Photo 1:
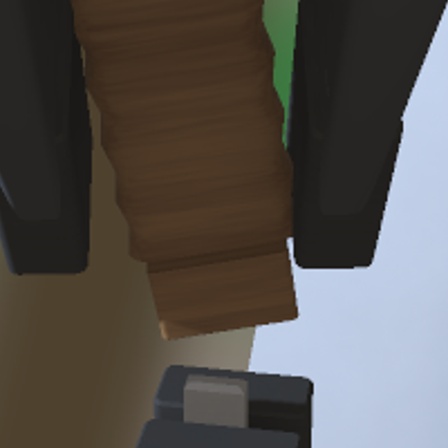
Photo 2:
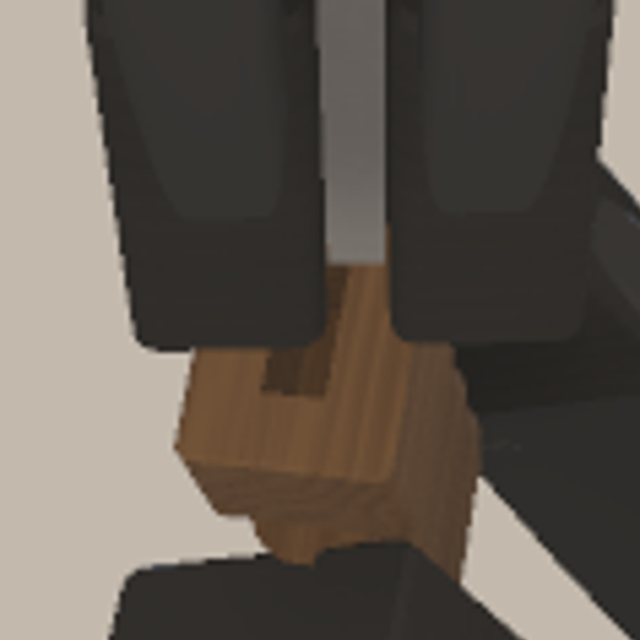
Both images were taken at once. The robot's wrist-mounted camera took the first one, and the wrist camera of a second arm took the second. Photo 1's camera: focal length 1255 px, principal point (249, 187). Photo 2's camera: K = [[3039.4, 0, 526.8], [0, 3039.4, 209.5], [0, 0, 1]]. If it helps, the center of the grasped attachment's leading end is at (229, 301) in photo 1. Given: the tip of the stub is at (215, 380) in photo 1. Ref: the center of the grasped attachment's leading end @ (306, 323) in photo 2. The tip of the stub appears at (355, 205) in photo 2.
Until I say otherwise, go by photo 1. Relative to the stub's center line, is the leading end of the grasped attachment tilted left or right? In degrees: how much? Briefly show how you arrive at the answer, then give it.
Leading end at (229, 301)
30 mm back along its center line: (186, 97)
If it were straight, that would be at (228, 81)
The difference has a component of 41.8 px left
At about 8.63 px/mm, that's 41.8 / 8.63 = 4.8 mm
Its tail end leans asin(4.8 / 30) = 9° that way, so its leading end points right
So: right, 9°
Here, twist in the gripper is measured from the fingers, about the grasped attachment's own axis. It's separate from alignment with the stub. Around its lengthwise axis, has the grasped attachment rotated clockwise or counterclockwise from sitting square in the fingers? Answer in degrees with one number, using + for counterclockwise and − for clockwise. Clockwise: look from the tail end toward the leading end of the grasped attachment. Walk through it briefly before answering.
Across its leading end, its midline runs from (163, 312) to (295, 290)
Square in the fingers, that would run from (163, 311) to (295, 291)
So it's rolled about 1° counterclockwise
So: 1
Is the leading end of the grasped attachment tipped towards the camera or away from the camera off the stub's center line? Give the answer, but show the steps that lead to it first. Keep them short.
If it were straight, the grasped attachment would be seen about 59° from end-on
It's seen about 53° from end-on
Its tail end leans 59 - 53 = 6° towards the camera, so its leading end points away from the camera
So: away
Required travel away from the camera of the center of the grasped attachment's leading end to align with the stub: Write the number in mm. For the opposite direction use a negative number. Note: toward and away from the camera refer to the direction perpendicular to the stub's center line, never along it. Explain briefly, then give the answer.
Photo 1: leading end at (229, 301), stub at (215, 380)
Photo 2: leading end at (306, 323), stub at (355, 205)
Let g be the gap along the axis, d the offset away from photo 1's camera, and s the offset to the right in photo 1
s ≈ 1.7 mm
In photo 1 it looks 9.9 mm out along the axis: 0.82 g + 0.57 d = 9.9
In photo 2 it looks -2.9 mm across the axis (right is positive): -0.98 d - 0.18 s = -2.9
Solving: g = 10.2 mm, d = 2.6 mm
So: -2.6
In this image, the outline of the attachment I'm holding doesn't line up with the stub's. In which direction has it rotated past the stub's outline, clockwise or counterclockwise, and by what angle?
Counterclockwise, 12°.
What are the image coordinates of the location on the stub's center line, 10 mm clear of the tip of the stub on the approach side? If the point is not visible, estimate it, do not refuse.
(215, 314)
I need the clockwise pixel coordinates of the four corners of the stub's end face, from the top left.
(192, 374), (241, 379), (239, 385), (190, 381)
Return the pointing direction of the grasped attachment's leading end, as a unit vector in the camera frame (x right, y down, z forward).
[0.15, 0.83, 0.54]
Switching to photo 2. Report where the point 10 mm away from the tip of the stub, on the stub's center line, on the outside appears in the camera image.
(357, 299)
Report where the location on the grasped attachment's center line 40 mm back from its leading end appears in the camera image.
(404, 532)
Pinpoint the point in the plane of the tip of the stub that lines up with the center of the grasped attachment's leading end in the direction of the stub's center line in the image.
(301, 227)
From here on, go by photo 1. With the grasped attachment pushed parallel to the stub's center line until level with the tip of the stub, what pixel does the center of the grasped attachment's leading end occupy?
(229, 368)
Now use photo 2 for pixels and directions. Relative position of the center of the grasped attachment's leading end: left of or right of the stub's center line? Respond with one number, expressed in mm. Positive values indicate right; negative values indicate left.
-2.9
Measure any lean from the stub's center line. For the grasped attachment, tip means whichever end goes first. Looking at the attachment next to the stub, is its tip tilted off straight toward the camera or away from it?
Its tip is tilted off toward the camera.
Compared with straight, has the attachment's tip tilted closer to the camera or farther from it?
Closer to the camera.
